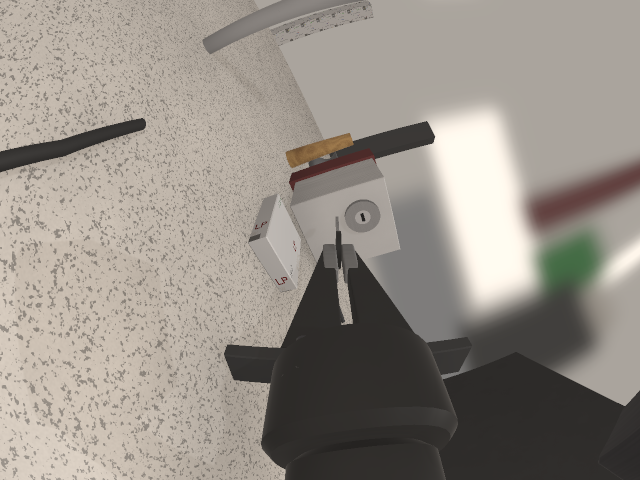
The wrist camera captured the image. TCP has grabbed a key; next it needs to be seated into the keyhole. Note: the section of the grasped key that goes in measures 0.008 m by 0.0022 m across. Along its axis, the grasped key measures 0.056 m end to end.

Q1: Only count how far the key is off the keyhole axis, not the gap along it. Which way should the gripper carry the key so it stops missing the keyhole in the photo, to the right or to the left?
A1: It should carry it to the right.

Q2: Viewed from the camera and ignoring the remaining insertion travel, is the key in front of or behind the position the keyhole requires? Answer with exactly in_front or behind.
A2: in_front

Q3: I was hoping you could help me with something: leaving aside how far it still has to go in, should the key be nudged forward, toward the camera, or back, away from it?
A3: back
